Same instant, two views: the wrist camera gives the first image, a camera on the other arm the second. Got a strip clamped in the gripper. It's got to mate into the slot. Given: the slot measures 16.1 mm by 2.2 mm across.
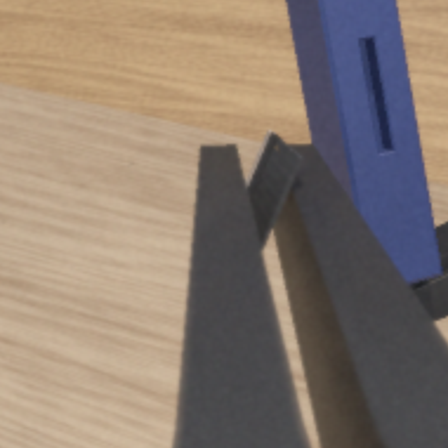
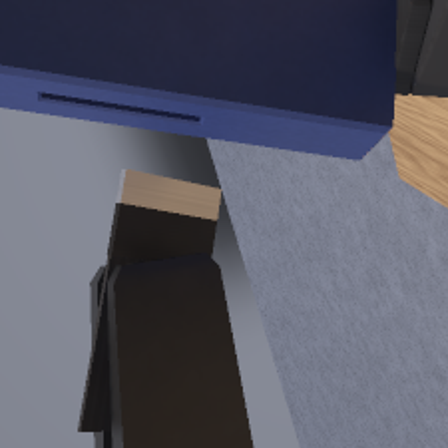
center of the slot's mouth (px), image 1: (377, 96)
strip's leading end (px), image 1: (249, 180)
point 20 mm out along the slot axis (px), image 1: (436, 101)
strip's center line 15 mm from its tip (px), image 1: (260, 199)
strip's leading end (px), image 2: (173, 179)
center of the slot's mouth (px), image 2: (122, 109)
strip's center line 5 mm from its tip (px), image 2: (167, 220)
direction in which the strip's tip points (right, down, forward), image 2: [0.10, -0.96, 0.27]
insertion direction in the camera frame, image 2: [0.05, -0.91, 0.42]
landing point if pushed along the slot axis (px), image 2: (174, 172)
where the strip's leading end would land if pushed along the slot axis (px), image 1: (247, 180)
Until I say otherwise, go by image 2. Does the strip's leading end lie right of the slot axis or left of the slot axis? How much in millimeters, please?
right, 6.9 mm
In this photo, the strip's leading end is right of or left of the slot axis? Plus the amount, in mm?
right, 6.9 mm
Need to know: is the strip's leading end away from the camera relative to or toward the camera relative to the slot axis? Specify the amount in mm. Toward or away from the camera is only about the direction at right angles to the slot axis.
away, 20.7 mm
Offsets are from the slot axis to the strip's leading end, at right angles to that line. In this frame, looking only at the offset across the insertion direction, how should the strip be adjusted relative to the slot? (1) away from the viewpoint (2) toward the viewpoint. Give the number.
2
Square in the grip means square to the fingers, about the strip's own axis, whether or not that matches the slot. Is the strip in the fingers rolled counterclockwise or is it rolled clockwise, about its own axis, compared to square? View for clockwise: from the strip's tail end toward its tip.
clockwise
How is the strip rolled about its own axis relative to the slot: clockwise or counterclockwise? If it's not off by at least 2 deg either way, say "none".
clockwise
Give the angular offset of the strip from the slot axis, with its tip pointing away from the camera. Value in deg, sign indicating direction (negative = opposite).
-9
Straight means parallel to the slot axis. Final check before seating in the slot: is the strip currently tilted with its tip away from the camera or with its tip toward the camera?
It is tilted with its tip 9° toward the camera.
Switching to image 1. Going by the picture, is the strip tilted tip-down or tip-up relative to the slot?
tip-up
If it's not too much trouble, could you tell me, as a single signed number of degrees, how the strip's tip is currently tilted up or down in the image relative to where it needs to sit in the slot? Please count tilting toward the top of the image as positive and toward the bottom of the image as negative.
+4°
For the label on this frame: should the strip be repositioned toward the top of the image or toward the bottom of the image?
Top
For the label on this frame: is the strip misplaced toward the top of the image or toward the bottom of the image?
Bottom
